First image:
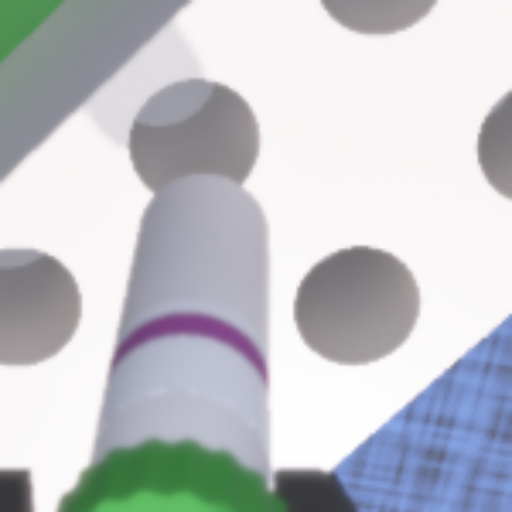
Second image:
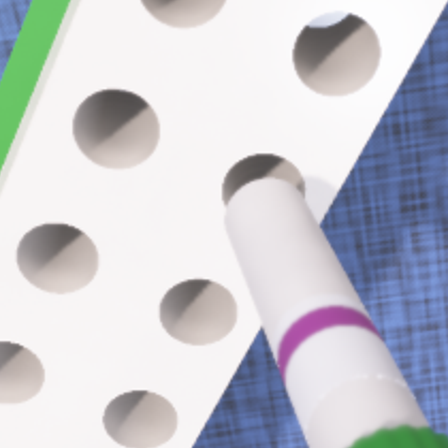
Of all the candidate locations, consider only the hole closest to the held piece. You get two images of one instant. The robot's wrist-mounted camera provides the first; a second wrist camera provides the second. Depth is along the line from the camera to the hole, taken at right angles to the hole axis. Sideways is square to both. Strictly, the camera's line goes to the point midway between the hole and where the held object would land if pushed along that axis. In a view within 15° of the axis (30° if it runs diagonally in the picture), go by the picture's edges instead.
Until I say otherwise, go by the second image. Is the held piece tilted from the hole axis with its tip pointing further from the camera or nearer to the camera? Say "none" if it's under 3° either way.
none
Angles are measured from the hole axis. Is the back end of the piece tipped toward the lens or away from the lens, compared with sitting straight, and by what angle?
Toward the lens, 2°
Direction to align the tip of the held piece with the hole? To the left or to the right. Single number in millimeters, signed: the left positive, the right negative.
-0.1
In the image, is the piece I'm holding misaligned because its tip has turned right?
No
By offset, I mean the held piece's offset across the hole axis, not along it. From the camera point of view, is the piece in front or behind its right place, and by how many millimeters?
In front, 5.5 mm
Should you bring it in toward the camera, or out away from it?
Out away from it
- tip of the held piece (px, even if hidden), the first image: [203, 234]
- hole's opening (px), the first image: [194, 143]
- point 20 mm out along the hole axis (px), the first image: [216, 189]
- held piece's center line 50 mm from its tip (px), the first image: [186, 402]
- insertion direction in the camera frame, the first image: [-0.02, -0.32, 0.95]
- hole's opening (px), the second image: [263, 191]
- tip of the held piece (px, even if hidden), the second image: [265, 215]
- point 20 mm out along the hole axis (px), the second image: [268, 241]
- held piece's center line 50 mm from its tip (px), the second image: [333, 362]
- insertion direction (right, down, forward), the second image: [-0.05, -0.53, 0.84]
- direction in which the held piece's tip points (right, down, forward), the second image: [-0.21, -0.48, 0.85]
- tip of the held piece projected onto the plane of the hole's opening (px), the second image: [260, 166]
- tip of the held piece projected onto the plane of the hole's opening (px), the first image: [182, 184]
